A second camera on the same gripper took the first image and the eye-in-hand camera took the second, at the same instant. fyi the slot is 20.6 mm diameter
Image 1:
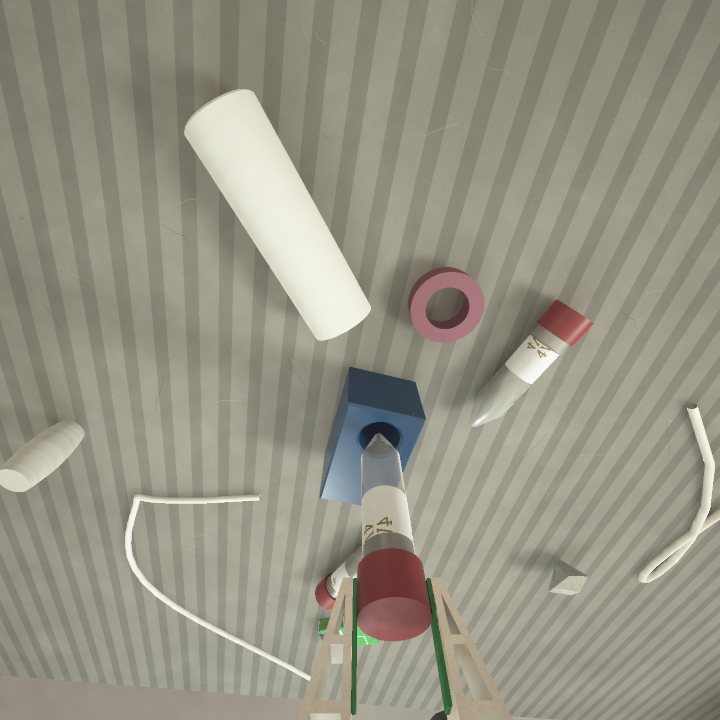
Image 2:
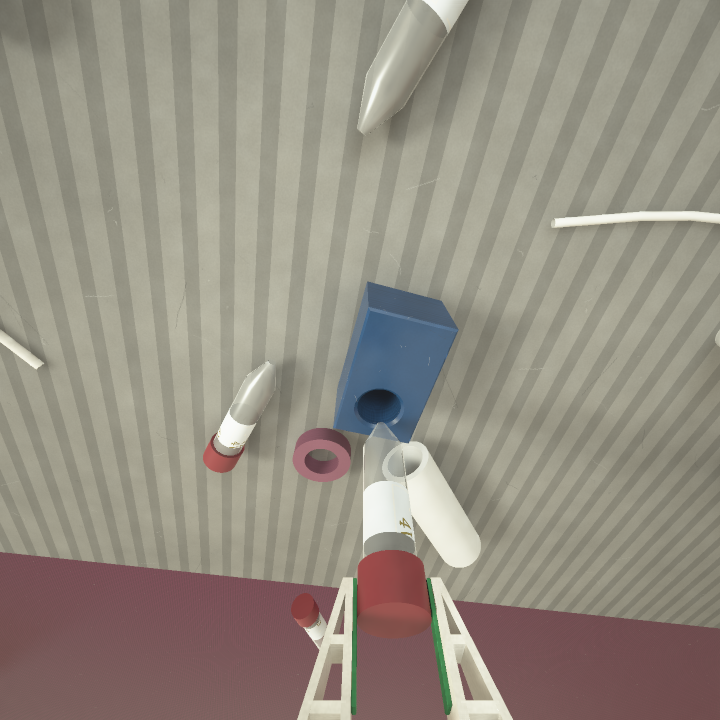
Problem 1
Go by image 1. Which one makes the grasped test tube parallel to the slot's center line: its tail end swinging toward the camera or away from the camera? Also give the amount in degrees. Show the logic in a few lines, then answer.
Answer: Tip at [378, 437]
50 mm back along its center line: [386, 527]
If it were straight, that would be at [385, 530]
The difference has a component of 2.7 px toward the camera
At about 1.96 px/mm, that's 2.7 / 1.96 = 1.4 mm
Its tail end leans asin(1.4 / 50) = 2° that way, so its tip points away from the camera
Answer: Away, 2°
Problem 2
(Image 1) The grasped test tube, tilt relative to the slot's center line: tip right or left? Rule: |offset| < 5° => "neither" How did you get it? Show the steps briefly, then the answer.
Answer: Tip at [378, 437]
50 mm back along its center line: [386, 527]
If it were straight, that would be at [385, 530]
The difference has a component of 1.0 px right
At about 2.9 px/mm, that's 1.0 / 2.9 = 0.3 mm
Its tail end leans asin(0.3 / 50) = 0° that way
Answer: neither
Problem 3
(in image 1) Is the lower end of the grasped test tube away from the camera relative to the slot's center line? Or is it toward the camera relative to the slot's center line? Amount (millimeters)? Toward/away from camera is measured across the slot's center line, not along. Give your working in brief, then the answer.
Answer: Image 1: tip at [378, 437], slot at [379, 440]
Image 2: tip at [381, 425], slot at [379, 409]
Let g be the gap along the axis, d the offset away from image 1's camera, and s the offset to the right in image 1
s ≈ -0.4 mm
In image 1 it looks -1.7 mm out along the axis: 0.64 g + 0.77 d = -1.7
In image 2 it looks 7.4 mm out along the axis: 0.6 g - 0.8 d = 7.4
Solving: g = 4.5 mm, d = -5.9 mm
Answer: Toward, 5.9 mm
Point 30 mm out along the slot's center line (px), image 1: [383, 488]
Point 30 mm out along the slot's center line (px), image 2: [382, 455]
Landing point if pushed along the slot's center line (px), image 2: [380, 419]
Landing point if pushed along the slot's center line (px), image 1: [378, 431]
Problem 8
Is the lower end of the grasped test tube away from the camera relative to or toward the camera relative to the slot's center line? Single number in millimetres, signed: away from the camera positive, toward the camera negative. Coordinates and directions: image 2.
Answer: +5.9
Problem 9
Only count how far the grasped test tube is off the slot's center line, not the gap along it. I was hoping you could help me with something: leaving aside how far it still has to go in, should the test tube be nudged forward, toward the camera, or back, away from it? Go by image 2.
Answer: forward
